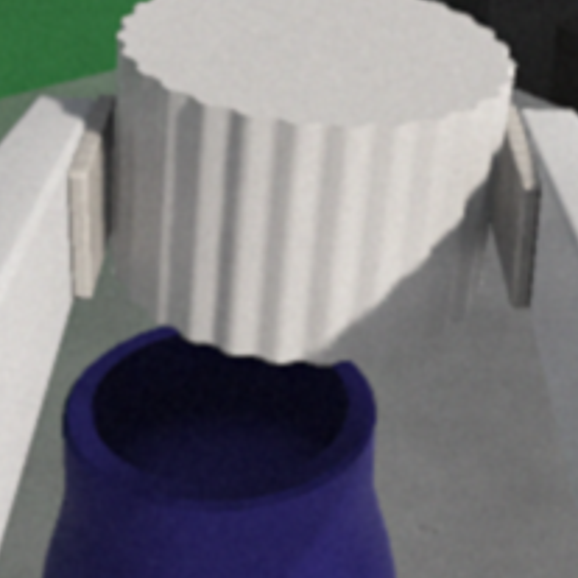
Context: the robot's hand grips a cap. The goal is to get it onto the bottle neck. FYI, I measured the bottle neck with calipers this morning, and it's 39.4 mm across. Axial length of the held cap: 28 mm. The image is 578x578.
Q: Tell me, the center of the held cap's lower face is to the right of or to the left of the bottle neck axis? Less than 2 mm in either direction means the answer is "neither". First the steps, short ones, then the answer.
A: Bottom at (297, 253), bottle neck at (221, 399)
Gap along the axis ≈ 20.5 mm
Pushed straight on, it lands at (293, 395)
Its miss has a component of 72.8 px right
Scale that way ≈ 7.93 px/mm
Offset = 72.8 / 7.93 = 9.2 mm
Answer: Right
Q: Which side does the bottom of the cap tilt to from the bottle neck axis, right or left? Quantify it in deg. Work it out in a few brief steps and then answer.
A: Bottom at (297, 253)
20 mm back along its center line: (311, 104)
If it were straight, that would be at (301, 102)
The difference has a component of 10.1 px right
At about 8.61 px/mm, that's 10.1 / 8.61 = 1.2 mm
Its rear end leans asin(1.2 / 20) = 3° that way, so its bottom points left
Answer: Left, 3°
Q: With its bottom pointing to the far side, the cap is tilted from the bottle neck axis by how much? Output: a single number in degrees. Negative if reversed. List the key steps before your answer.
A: If it were straight, the cap would be seen about 60° from end-on
It's seen about 59° from end-on
Its rear end leans 60 - 59 = 1° to the near side, so its bottom points to the far side
Answer: +1
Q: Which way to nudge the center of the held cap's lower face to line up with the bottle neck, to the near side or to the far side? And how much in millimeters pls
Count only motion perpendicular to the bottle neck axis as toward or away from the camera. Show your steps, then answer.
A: Bottom at (297, 253), bottle neck at (221, 399)
Gap along the axis ≈ 20.5 mm
Pushed straight on, it lands at (293, 395)
Its miss has a component of 3.8 px to the far side
Scale that way ≈ 4.79 px/mm
Offset = 3.8 / 4.79 = 0.8 mm
Answer: Near side, 0.8 mm
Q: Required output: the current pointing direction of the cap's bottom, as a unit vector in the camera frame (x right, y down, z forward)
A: [-0.10, 0.93, 0.36]
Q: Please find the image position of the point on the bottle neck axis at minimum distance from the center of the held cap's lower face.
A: (221, 256)
